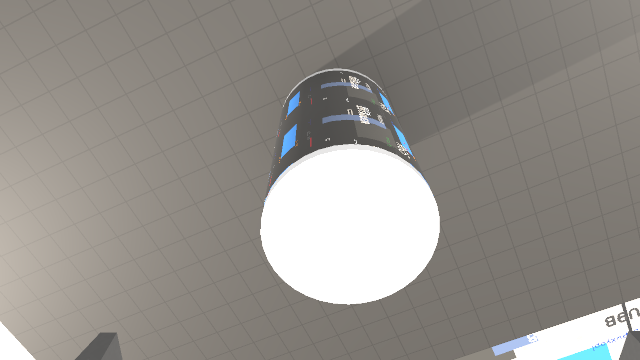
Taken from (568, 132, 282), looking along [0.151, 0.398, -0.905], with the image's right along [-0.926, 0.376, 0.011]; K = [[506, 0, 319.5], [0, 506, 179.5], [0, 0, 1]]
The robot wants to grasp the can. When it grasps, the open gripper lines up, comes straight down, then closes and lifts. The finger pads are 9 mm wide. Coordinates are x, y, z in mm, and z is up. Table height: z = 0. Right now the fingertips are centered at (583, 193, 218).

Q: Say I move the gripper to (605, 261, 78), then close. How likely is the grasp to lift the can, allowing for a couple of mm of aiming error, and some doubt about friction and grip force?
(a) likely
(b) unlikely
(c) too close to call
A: b
